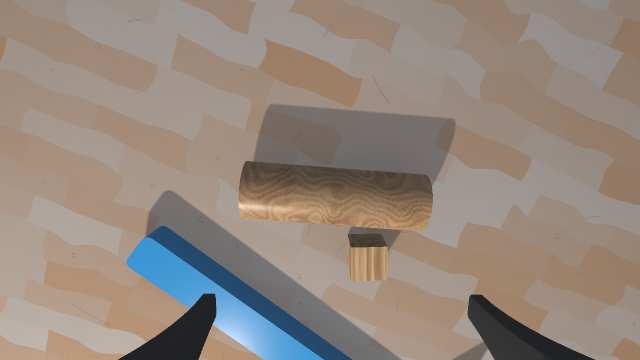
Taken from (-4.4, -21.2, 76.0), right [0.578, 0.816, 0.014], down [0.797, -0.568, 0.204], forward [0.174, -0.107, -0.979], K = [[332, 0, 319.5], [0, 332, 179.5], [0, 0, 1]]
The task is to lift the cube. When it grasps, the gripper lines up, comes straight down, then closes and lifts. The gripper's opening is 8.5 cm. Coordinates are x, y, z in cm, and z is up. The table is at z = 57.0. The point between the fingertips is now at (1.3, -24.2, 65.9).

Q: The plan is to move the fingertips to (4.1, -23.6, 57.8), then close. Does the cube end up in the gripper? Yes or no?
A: Yes

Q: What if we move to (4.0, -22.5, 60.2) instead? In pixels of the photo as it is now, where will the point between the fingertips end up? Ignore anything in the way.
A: (389, 262)

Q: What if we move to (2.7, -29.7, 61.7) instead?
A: (257, 335)

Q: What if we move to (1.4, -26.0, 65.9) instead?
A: (300, 335)

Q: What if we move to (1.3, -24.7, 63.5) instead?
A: (326, 278)
